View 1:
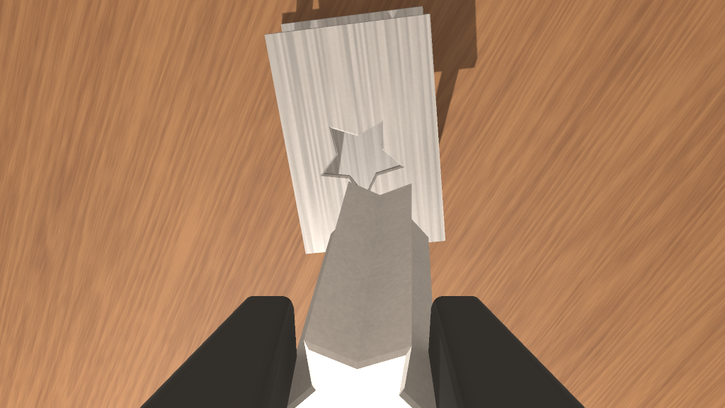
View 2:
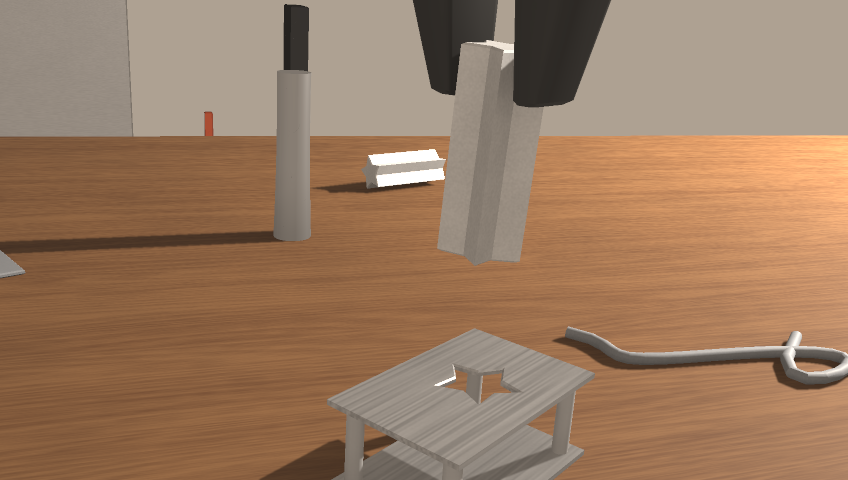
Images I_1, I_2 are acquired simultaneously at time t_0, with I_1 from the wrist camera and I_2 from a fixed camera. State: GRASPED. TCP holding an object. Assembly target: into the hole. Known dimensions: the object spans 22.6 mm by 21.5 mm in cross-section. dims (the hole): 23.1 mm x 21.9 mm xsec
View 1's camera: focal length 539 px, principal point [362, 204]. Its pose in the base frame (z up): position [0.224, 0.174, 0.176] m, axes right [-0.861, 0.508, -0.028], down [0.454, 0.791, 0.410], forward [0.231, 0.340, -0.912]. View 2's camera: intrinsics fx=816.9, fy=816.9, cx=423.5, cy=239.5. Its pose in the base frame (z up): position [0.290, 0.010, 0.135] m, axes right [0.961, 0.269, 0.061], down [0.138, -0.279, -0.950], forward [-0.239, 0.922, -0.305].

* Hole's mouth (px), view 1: [360, 158]
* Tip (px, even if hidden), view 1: [379, 220]
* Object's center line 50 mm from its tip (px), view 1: [361, 371]
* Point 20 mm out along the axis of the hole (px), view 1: [358, 184]
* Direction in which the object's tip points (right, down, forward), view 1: [0.08, -0.42, 0.91]
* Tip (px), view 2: [479, 252]
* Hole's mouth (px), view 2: [478, 381]
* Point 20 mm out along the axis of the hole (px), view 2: [484, 316]
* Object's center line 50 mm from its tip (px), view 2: [504, 70]
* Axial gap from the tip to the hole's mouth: 36.7 mm
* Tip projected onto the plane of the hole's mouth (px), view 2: [469, 372]
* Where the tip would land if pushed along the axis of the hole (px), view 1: [379, 165]
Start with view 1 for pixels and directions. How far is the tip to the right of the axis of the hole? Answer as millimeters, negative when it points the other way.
5.6
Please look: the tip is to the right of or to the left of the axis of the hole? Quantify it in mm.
Right, 5.6 mm
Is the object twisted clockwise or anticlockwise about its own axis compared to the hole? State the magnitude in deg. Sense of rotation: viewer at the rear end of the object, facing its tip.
Clockwise, 7°
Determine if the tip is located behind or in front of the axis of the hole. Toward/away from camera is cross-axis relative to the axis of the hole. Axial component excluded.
Behind
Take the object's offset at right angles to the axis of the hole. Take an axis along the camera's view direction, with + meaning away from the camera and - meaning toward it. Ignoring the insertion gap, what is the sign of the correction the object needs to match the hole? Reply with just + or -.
-
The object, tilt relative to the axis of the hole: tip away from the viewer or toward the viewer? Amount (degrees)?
Toward, 1°
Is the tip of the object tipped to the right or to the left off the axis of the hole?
Right
